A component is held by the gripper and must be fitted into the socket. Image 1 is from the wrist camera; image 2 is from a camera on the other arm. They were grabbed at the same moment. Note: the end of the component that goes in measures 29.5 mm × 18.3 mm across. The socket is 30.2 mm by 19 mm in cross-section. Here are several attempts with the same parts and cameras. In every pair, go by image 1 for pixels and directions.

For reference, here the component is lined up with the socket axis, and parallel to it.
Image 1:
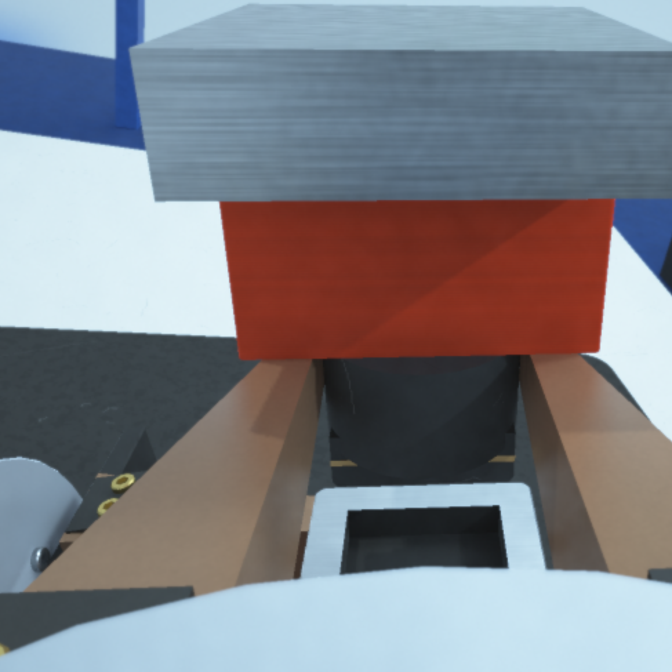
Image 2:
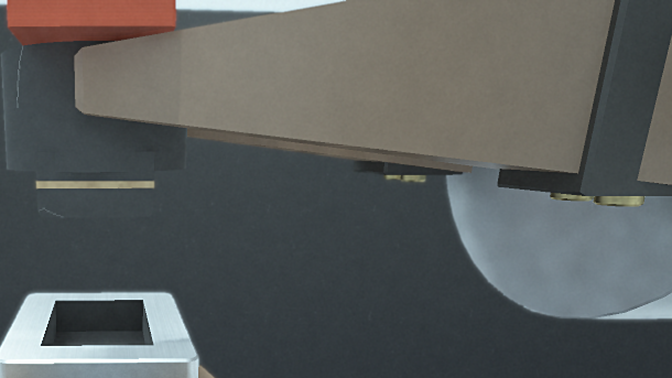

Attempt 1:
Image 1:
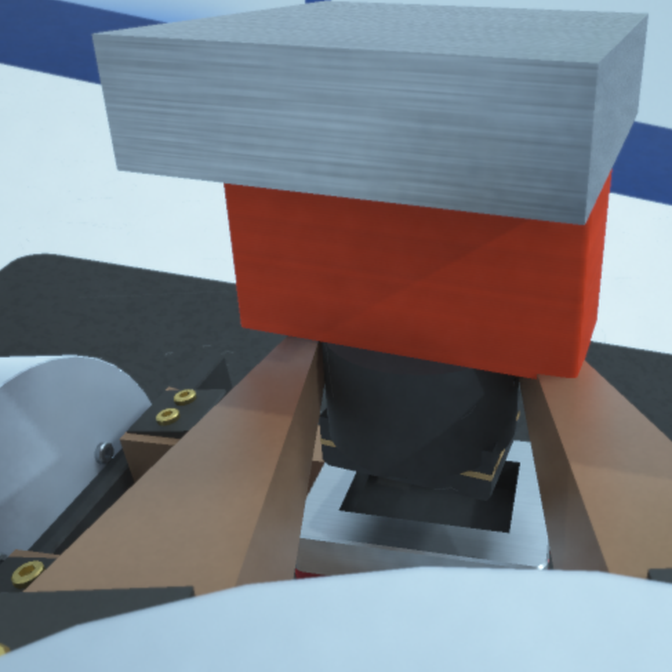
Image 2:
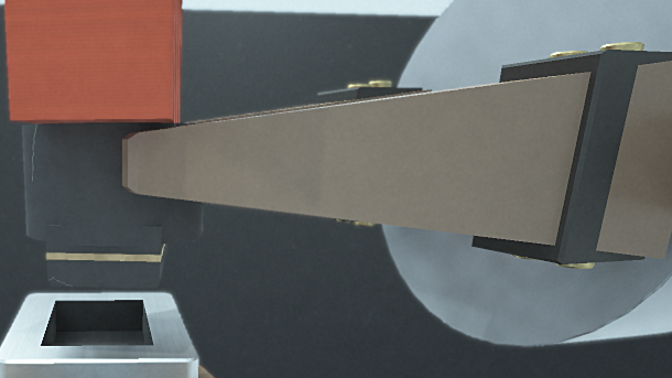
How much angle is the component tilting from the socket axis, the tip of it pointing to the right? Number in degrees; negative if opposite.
0.0
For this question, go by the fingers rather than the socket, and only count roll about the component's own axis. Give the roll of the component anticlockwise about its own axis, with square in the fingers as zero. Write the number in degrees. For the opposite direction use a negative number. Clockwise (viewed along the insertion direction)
-20.8
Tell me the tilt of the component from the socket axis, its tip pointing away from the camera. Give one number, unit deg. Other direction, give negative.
0.0
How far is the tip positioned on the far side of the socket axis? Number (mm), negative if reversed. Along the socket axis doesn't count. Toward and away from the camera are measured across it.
-2.8
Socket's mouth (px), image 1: (433, 485)

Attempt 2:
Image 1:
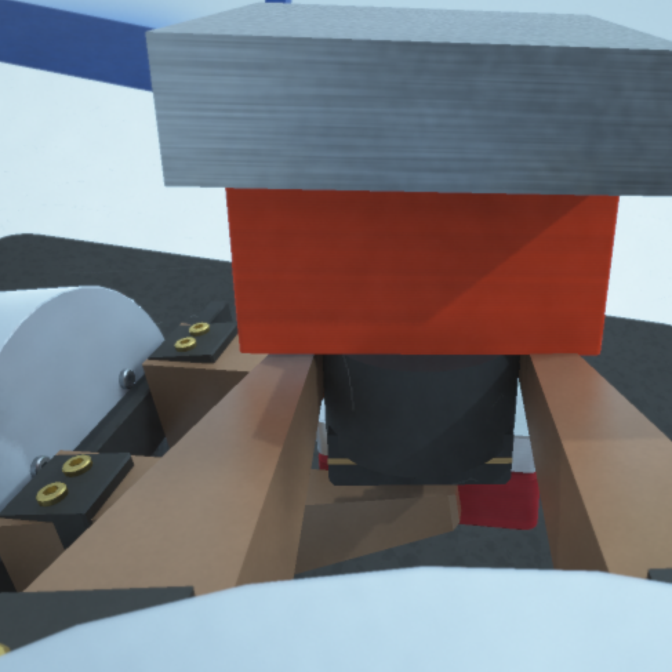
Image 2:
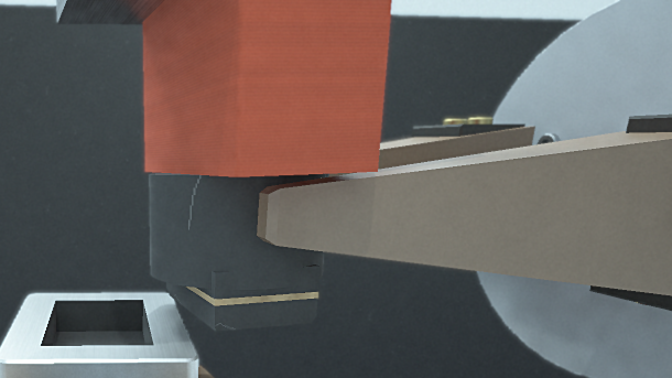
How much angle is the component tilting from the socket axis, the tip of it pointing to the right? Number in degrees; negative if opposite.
-1.5
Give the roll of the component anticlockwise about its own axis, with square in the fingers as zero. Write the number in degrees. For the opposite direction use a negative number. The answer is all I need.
0.0
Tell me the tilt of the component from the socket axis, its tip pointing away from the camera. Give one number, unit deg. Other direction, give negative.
-1.3
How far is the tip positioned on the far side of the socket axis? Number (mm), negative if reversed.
-25.7
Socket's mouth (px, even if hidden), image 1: (438, 381)
